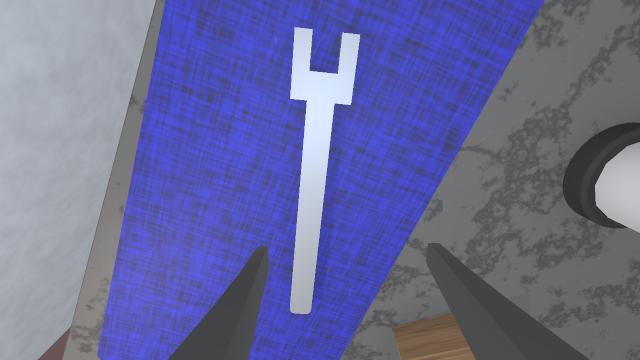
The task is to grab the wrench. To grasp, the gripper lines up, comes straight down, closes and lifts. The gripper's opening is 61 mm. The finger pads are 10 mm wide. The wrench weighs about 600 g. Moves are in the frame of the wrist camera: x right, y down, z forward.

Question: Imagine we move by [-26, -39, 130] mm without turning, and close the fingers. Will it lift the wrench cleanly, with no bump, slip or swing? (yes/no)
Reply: yes

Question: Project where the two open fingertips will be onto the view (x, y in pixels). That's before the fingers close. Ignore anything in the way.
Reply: [265, 168] and [337, 166]

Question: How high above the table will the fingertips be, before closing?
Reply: 7 mm

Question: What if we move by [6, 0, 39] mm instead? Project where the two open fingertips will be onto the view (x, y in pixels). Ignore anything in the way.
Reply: [293, 235] and [410, 232]

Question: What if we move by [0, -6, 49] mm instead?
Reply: [284, 221] and [393, 219]

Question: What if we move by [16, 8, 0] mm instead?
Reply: [311, 277] and [469, 273]

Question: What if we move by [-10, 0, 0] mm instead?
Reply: [242, 255] and [400, 252]
